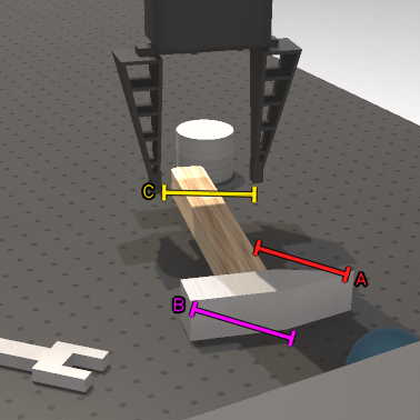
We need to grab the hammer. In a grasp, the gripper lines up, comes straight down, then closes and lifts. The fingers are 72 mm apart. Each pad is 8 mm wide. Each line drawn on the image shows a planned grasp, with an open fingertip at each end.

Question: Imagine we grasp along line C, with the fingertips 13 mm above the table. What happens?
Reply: It swings in the fingers, since they grip too far from its center of mass.
